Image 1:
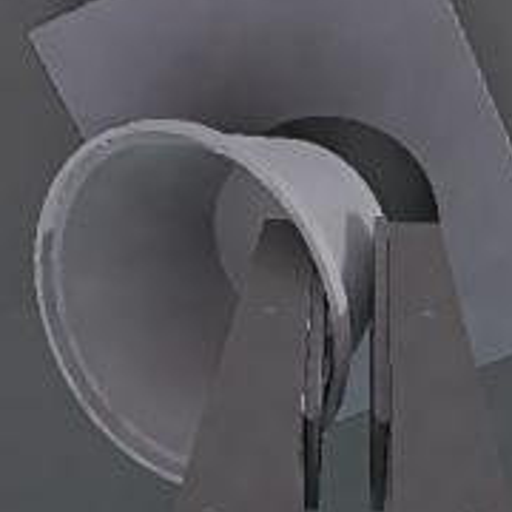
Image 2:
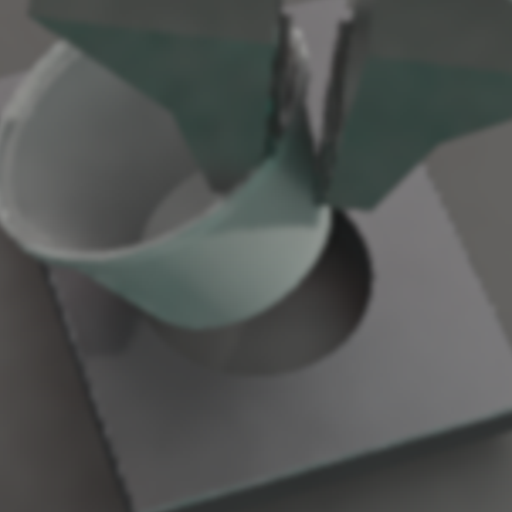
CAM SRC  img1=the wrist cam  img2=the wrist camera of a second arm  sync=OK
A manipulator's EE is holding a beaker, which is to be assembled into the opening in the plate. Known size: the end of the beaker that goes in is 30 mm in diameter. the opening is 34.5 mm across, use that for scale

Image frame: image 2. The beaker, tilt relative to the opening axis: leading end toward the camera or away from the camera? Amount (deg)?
Toward, 4 degrees
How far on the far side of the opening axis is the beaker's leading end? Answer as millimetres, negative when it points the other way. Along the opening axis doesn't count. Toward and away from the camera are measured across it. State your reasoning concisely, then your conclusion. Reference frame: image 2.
Image 2: leading end at [229, 238], opening at [252, 271]
Image 1: leading end at [297, 241], opening at [325, 225]
Let g be the gap along the axis, d the offset away from image 2's camera, and s the offset to the right in image 2
s ≈ -3.6 mm
In image 2 it looks 4.3 mm out along the axis: 0.54 g + 0.84 d + 0.01 s = 4.3
In image 1 it looks 2.7 mm out along the axis: 0.39 g - 0.91 d - 0.13 s = 2.7
Solving: g = 7.1 mm, d = 0.6 mm
=> 0.6
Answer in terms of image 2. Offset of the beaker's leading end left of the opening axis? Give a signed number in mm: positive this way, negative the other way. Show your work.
Leading end at [229, 238], opening at [252, 271]
Gap along the axis ≈ 7.1 mm
Pushed straight in, it lands at [227, 265]
Its miss has a component of 25.2 px left
Scale that way ≈ 7.05 px/mm
Offset = 25.2 / 7.05 = 3.6 mm
=> 3.6
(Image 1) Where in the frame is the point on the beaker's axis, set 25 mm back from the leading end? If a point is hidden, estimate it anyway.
[189, 302]
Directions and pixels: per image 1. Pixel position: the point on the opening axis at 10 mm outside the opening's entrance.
[321, 252]
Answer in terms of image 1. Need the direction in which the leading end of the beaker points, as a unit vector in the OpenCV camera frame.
[0.48, -0.17, 0.86]
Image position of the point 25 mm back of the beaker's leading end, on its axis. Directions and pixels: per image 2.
[149, 128]
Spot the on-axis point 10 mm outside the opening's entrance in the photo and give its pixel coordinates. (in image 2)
[256, 232]
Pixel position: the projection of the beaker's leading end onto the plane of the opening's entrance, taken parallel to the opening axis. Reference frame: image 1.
[301, 221]
